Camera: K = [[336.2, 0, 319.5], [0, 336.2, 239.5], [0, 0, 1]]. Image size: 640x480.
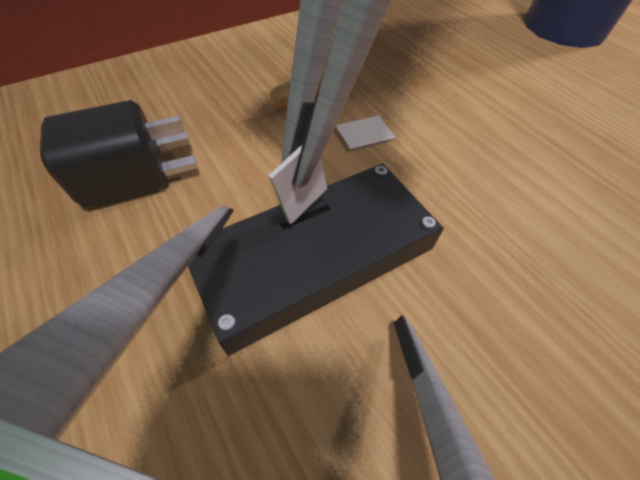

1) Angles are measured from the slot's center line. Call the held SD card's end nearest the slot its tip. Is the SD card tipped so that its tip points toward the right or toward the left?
Its tip points toward the right.

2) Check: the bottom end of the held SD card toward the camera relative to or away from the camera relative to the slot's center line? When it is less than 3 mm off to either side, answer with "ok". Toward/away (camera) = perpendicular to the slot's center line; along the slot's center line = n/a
ok

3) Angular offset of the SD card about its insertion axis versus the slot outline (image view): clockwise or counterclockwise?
counterclockwise

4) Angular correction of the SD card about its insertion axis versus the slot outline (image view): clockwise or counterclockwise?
clockwise

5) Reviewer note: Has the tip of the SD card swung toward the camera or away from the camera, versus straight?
The tip has swung 5° away from the camera.

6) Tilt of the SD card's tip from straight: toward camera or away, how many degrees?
Away, 5°

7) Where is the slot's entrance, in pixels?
(305, 216)

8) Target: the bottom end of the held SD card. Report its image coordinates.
(307, 205)

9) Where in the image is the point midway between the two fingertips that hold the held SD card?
(293, 180)

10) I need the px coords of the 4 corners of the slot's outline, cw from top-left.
(279, 223), (327, 203), (331, 208), (283, 229)

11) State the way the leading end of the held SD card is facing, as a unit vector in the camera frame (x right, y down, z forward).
[0.14, 0.48, 0.87]

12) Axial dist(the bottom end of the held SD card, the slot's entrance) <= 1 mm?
no

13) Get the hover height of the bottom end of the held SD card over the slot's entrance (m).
0.0078 m

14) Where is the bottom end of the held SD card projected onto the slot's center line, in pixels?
(305, 205)

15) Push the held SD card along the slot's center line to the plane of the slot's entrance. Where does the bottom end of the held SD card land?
(307, 215)

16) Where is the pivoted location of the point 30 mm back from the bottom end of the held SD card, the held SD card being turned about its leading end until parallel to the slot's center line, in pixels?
(307, 153)
